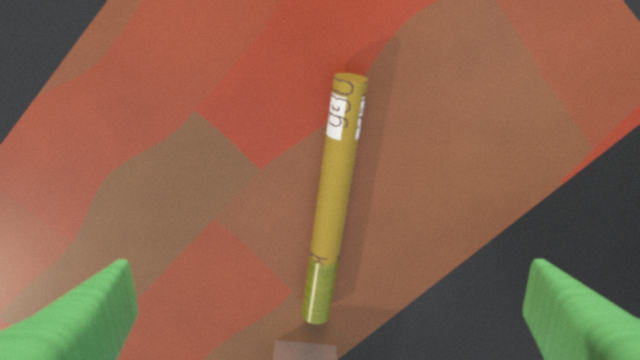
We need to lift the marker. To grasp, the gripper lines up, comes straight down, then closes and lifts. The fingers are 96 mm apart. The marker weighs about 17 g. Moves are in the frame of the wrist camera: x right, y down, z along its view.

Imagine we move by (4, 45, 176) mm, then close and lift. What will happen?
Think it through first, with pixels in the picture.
Open fingertips: (247, 302) and (414, 302)
Their height above the table: 5 mm
Way in: clear.
The fingers overlap it by 11 mm from their tips.
Width at the pads: 15 mm
Once gripped, the pads press on it head-on.
Weight: about 17 g
Center of mass: (331, 209), 64 mm horizontally from the middle of where it's gripped
The pads can hold that.
Answer: It's held firmly, and lifts cleanly.

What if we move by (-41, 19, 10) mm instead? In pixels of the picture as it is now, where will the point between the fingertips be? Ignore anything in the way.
(171, 350)

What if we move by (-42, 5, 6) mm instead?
(166, 304)

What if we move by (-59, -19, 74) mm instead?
(173, 199)

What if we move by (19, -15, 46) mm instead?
(383, 213)
